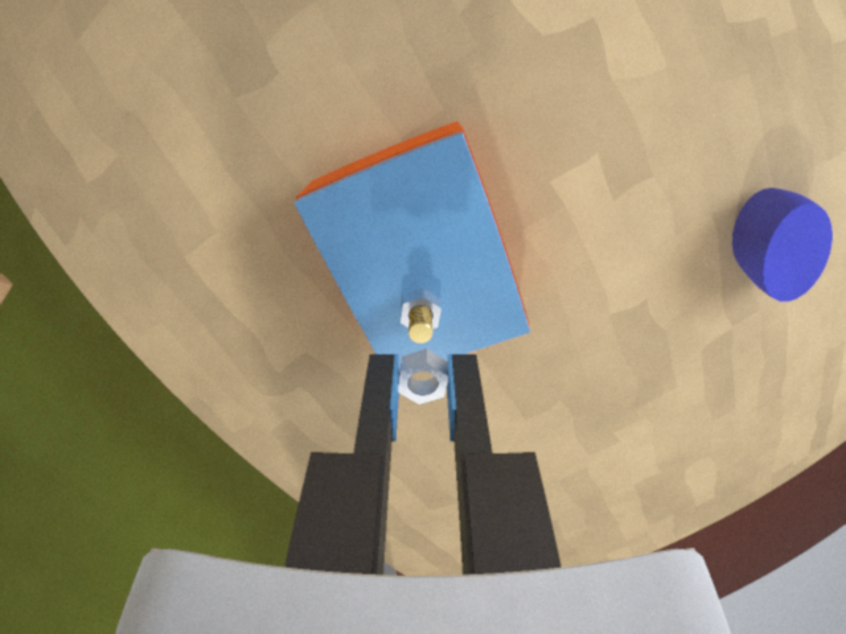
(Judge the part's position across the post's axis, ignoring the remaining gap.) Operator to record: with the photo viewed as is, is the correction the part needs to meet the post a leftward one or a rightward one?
Leftward
